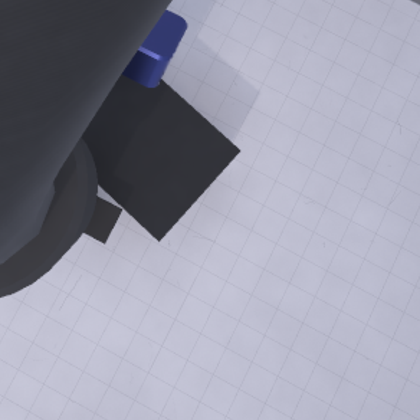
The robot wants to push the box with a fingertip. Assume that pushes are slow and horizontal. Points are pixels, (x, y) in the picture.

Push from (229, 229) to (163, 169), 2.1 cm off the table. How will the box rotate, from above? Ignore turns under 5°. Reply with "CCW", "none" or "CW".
none
